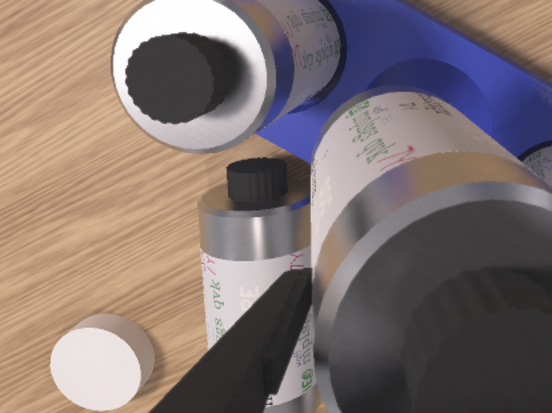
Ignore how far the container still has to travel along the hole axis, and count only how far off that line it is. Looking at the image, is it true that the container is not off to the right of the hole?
Yes
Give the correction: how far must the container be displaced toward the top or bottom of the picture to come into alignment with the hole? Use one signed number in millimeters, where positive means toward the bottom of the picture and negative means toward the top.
+5.4 mm
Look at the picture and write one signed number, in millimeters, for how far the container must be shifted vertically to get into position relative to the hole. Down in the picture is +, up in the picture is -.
+5.4 mm
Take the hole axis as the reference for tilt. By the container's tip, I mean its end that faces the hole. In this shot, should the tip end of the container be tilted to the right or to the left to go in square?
It should be tilted to the right.
